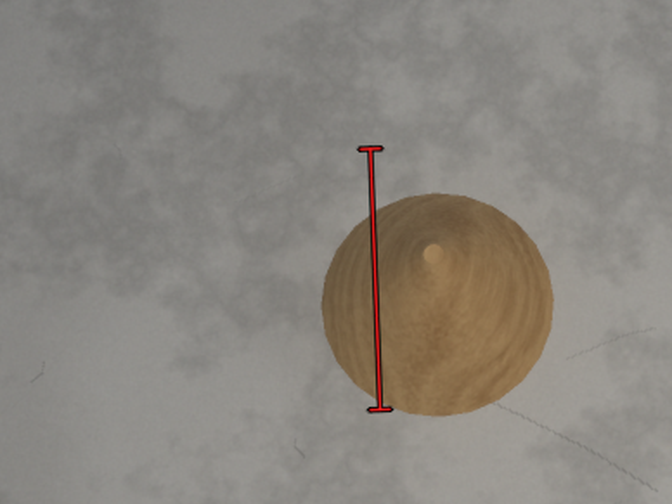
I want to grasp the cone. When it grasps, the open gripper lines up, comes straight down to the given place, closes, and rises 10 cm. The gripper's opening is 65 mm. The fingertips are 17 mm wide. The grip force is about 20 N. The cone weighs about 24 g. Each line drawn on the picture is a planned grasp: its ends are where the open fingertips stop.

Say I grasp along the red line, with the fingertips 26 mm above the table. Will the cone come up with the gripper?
No
